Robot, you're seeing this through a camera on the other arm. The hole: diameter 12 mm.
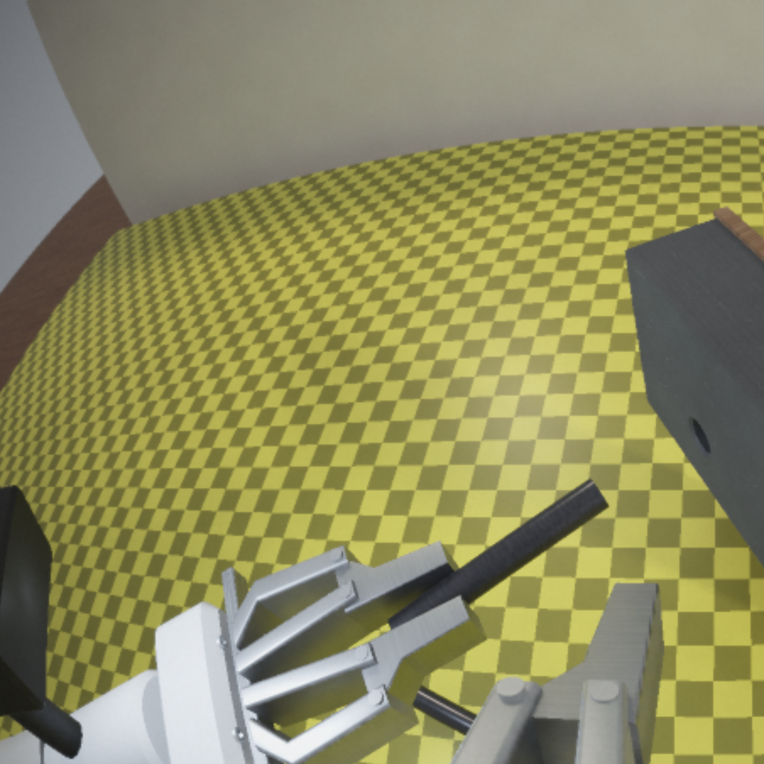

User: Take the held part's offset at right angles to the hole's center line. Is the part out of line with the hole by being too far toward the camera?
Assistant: No

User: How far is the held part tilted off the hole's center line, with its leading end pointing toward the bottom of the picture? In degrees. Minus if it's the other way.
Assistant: -8.1
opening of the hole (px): (699, 437)
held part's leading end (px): (599, 492)
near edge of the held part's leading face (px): (600, 492)
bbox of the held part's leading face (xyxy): [589, 478, 609, 507]
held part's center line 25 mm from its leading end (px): (535, 536)
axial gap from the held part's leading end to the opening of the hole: 33.7 mm
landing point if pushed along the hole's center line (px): (690, 448)
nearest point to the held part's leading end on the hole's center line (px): (601, 484)
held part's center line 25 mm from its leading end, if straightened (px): (529, 527)
